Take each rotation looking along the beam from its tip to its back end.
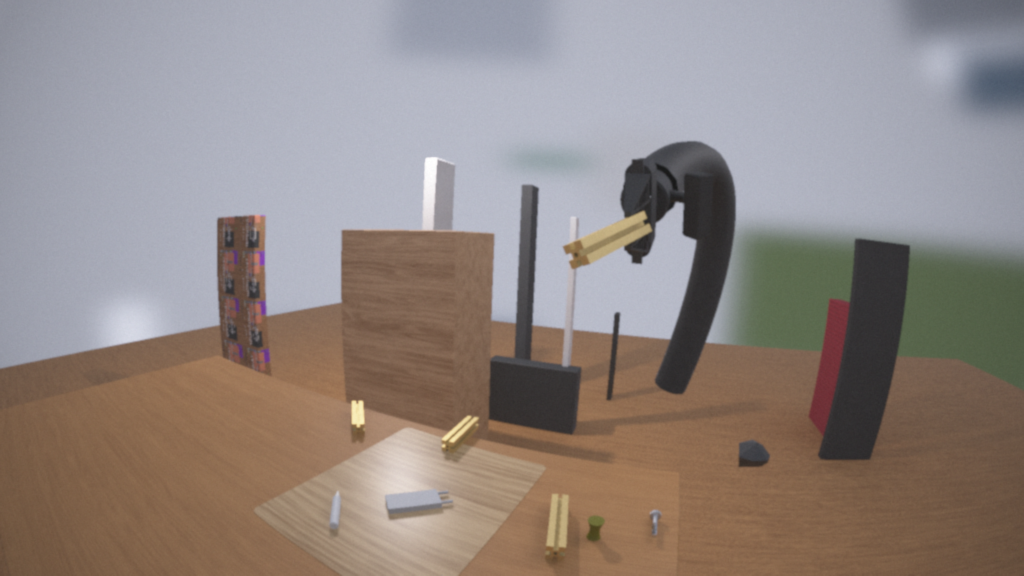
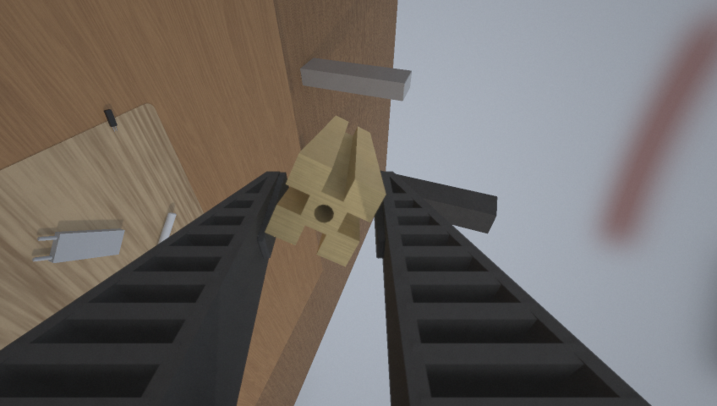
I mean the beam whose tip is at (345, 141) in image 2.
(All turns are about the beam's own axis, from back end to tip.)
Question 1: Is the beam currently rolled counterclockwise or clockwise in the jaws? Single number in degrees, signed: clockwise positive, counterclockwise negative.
-26.4
